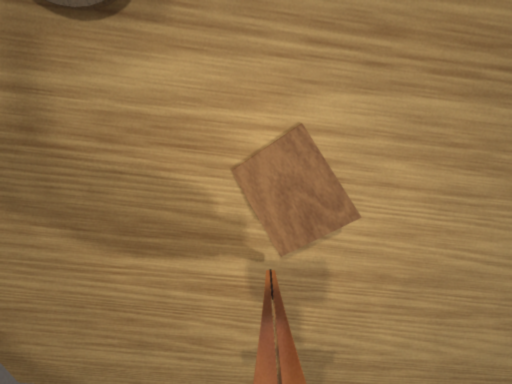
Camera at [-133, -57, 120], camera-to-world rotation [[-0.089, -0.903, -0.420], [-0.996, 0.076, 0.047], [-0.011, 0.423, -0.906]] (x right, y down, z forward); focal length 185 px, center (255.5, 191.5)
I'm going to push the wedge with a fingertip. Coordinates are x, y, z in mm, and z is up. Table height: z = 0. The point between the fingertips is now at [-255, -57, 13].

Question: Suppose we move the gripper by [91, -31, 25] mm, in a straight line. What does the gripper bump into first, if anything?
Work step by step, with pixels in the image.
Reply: Path of the gripper's tip: [270, 273] to [329, 172]
Height above the table: 13 mm to 38 mm
After 33 mm, a finger hits the wedge at [281, 256].
Answer: The wedge

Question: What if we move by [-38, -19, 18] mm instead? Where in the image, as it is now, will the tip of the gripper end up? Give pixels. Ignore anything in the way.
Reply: [298, 325]
